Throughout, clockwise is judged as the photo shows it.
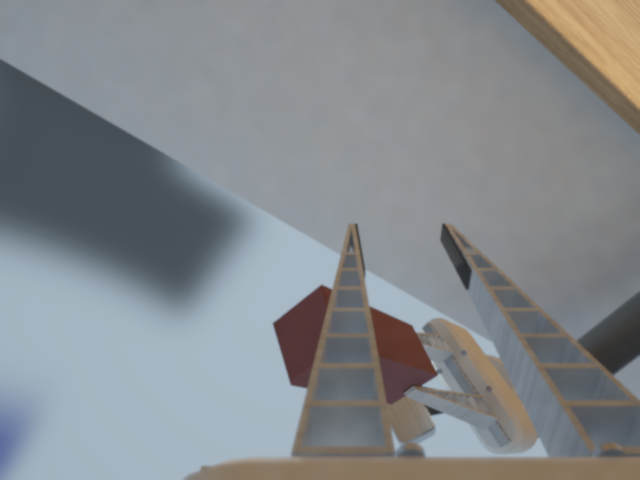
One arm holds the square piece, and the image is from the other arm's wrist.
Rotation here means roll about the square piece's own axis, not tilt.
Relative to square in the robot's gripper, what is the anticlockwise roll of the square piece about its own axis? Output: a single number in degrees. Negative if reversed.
-4.6

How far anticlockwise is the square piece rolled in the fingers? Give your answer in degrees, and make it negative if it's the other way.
-4.6
